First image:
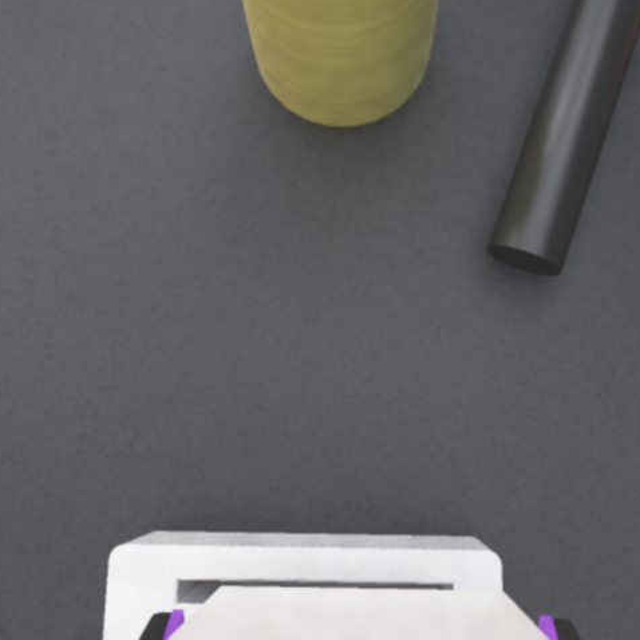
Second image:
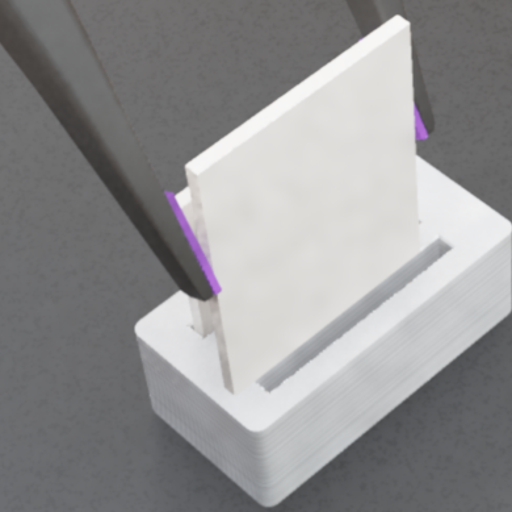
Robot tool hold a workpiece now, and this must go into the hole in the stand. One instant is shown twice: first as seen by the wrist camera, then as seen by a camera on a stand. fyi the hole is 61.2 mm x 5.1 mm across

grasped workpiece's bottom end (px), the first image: (361, 597)
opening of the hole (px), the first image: (315, 594)
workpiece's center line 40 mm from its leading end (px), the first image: (361, 637)
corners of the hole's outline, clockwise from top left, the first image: (177, 579), (454, 584), (454, 609), (175, 604)
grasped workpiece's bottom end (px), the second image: (324, 318)
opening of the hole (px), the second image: (356, 311)
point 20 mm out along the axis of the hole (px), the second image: (351, 257)
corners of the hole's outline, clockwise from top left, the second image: (254, 379), (438, 235), (453, 246), (269, 391)
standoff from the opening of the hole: 7.2 mm
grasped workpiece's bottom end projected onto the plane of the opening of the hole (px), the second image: (326, 337)
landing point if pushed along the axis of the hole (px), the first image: (361, 592)

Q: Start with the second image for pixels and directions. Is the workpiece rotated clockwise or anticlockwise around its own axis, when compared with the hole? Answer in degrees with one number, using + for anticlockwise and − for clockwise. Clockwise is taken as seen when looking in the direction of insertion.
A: 0

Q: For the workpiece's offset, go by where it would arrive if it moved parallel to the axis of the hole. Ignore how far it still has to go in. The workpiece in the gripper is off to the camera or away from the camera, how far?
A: To the camera, 6.9 mm.

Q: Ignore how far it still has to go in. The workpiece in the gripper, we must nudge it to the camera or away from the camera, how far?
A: Away from the camera, 6.9 mm.

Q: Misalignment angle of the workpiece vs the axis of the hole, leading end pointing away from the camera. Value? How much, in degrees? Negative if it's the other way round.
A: 0
